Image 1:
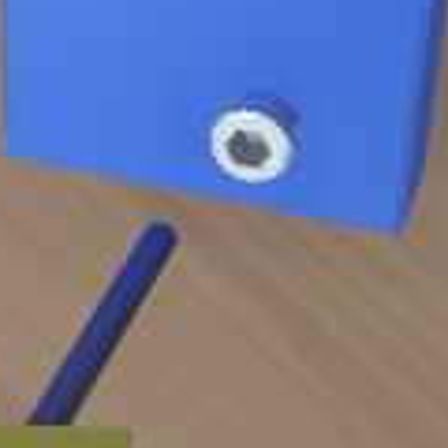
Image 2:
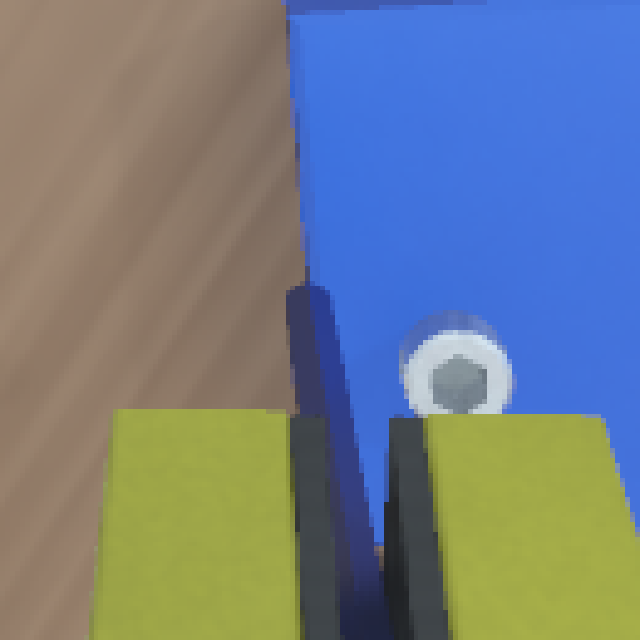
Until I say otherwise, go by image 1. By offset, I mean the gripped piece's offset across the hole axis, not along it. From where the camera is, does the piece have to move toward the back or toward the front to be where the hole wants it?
front
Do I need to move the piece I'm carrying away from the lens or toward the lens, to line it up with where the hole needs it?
I need to move it toward the lens.
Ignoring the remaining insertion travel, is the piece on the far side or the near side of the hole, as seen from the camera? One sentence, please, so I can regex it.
It is on the far side.
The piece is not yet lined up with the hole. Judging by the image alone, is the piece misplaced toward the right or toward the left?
Toward the left
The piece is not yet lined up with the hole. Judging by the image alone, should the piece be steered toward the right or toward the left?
Toward the right
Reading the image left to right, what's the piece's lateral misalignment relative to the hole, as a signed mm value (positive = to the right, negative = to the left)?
-3 mm
